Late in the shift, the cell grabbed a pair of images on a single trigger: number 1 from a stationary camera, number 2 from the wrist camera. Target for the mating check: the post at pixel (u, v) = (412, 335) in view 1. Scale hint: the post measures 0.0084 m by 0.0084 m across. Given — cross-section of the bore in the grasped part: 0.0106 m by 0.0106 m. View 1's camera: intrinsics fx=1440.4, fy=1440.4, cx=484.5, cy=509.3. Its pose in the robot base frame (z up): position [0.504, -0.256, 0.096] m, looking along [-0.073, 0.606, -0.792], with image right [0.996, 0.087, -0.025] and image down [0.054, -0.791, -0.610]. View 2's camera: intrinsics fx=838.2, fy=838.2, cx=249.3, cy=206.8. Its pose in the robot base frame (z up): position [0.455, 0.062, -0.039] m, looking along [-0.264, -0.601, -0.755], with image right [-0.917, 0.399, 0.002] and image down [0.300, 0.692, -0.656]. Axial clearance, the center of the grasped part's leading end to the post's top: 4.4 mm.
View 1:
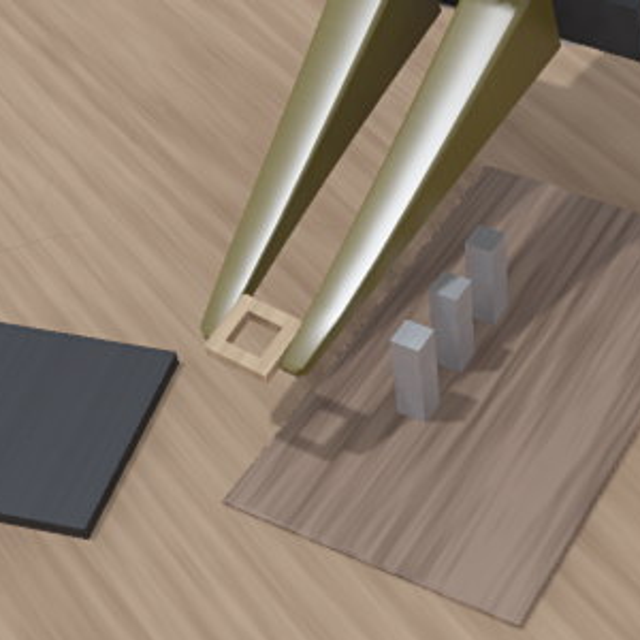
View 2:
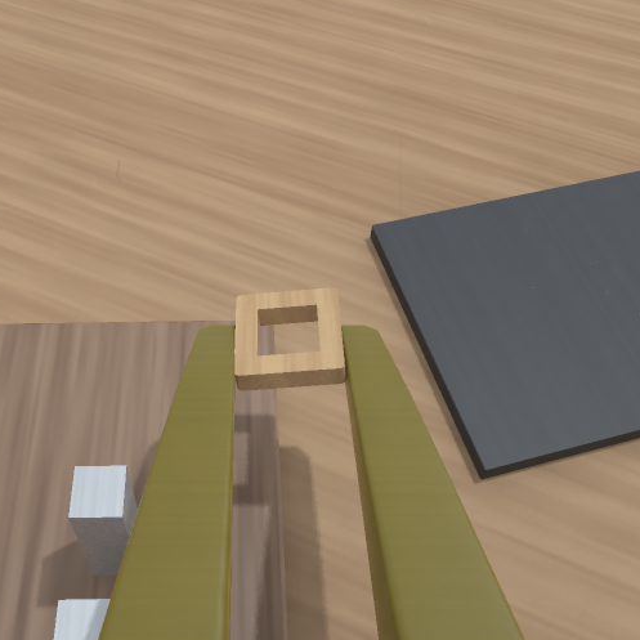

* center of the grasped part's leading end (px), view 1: (256, 343)
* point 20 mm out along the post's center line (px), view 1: (406, 278)
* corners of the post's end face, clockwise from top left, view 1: (405, 319), (434, 329), (418, 351), (389, 340)
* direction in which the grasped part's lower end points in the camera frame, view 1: [-0.02, 0.44, 0.90]
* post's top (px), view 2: (98, 491)
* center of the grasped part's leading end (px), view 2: (290, 346)
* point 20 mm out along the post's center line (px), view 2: (79, 434)
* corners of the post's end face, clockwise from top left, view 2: (74, 466), (126, 465), (122, 516), (68, 517)
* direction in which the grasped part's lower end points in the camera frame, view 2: [0.13, 0.76, 0.64]
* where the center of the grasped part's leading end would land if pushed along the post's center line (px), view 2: (289, 359)
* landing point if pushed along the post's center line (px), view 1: (258, 355)
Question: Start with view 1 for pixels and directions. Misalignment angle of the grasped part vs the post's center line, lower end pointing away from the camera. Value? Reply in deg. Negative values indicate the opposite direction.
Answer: 12
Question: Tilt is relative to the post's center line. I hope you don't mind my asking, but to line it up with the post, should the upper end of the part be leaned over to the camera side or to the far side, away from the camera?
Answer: Far side
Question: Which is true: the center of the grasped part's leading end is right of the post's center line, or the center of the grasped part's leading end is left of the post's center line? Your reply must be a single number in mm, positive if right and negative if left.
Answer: -40
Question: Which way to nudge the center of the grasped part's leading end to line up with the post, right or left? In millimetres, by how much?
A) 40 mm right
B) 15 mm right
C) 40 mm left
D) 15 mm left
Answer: A
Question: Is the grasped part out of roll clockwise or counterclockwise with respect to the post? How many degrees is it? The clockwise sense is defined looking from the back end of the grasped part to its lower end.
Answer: clockwise, 1°
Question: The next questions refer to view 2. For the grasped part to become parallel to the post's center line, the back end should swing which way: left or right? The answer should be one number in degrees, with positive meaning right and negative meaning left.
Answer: 6
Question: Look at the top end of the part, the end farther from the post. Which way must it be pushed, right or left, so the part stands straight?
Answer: Right
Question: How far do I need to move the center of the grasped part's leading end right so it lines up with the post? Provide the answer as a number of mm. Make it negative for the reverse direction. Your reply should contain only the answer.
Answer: -34
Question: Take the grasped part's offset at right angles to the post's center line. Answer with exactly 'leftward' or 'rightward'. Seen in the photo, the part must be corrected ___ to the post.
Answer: leftward
